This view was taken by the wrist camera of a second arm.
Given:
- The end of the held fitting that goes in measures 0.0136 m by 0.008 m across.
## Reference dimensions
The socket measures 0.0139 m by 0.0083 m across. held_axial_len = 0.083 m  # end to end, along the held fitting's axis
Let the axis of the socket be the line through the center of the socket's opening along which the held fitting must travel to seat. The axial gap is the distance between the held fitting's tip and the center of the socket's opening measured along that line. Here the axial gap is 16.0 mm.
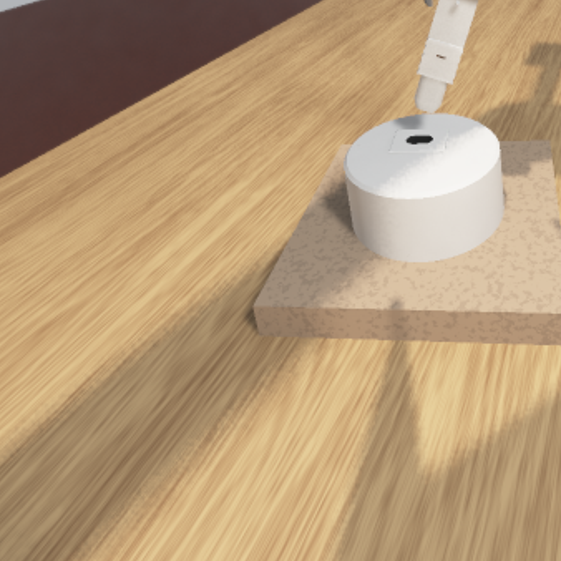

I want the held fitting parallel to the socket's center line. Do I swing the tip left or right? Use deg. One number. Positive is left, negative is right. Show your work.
Tip at [425, 108]
50 mm back along its center line: [453, 15]
If it were straight, that would be at [414, 11]
The difference has a component of 38.5 px right
At about 2.14 px/mm, that's 38.5 / 2.14 = 18.0 mm
Its rear end leans asin(18.0 / 50) = 21° that way, so its tip points left
=> -21

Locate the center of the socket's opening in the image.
[419, 139]

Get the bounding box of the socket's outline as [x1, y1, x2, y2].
[405, 135, 433, 144]

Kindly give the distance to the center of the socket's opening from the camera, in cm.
29.1 cm

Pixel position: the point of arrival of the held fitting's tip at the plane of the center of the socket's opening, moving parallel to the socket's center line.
[428, 137]
